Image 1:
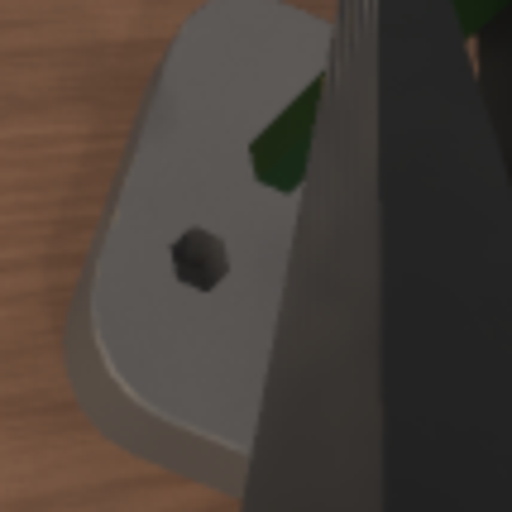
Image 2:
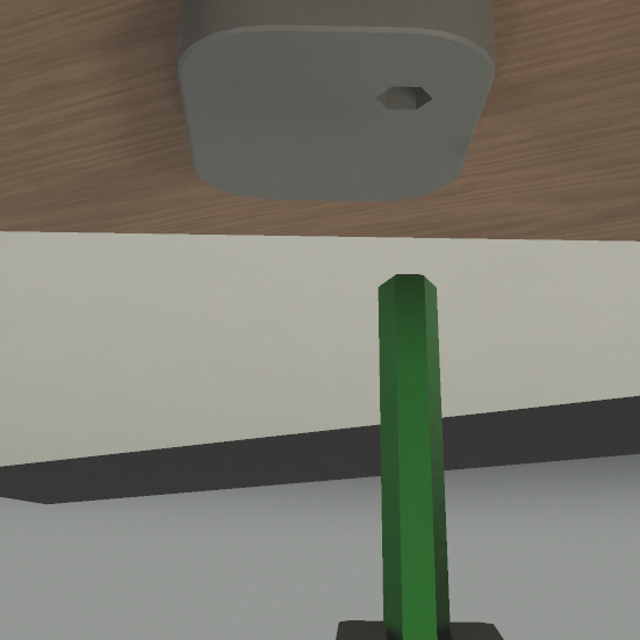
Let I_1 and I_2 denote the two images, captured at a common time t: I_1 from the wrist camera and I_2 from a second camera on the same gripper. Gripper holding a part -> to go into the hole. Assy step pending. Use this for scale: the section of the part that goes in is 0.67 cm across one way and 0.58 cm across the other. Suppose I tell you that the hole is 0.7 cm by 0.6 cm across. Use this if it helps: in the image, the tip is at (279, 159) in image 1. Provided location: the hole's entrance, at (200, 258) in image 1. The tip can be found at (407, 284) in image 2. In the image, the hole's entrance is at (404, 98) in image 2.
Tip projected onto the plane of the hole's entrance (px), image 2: (404, 98)
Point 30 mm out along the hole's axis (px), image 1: (303, 128)
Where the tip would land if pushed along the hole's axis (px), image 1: (200, 259)
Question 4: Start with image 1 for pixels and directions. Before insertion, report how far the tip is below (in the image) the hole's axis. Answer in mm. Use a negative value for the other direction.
0.1
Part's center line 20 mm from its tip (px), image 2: (411, 449)
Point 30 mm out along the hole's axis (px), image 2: (408, 338)
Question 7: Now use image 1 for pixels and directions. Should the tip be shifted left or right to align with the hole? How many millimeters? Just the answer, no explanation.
0.0 mm
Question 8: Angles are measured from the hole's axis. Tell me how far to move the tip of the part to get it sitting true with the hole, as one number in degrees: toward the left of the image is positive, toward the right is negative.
2°
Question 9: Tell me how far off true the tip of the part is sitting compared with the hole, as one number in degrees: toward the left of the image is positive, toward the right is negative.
-2°
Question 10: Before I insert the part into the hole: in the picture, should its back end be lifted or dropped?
Lifted
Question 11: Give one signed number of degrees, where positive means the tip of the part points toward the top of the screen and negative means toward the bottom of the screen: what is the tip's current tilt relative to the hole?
9
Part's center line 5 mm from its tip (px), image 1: (296, 143)
